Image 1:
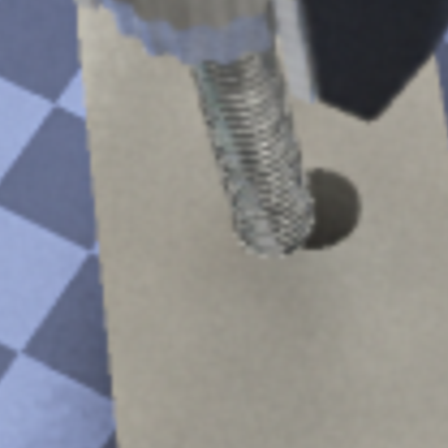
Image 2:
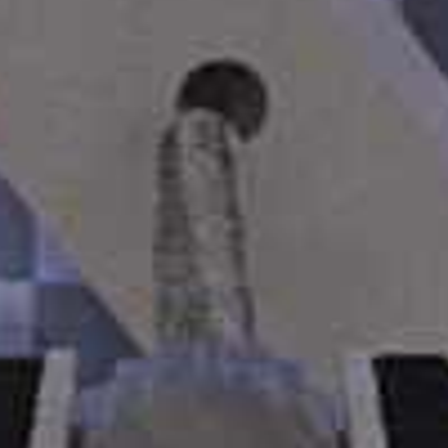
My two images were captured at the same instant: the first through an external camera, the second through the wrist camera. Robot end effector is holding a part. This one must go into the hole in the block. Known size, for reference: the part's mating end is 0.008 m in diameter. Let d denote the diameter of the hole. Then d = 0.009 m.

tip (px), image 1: x=274, y=223
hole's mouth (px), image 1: x=315, y=208
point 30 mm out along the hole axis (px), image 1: x=284, y=46
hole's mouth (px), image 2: x=222, y=103
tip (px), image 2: x=197, y=145
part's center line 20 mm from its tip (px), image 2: x=200, y=248
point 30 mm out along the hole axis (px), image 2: x=225, y=244
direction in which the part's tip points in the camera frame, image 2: [-0.04, -0.27, 0.96]
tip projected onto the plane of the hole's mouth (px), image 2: x=197, y=140
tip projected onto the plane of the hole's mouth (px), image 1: x=275, y=229
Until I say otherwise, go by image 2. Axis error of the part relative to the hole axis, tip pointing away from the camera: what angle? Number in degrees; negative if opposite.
-3
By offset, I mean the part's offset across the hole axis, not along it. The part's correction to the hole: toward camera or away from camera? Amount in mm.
Toward camera, 3.7 mm.
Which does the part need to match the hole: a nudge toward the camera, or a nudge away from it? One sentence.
It needs a nudge toward the camera.
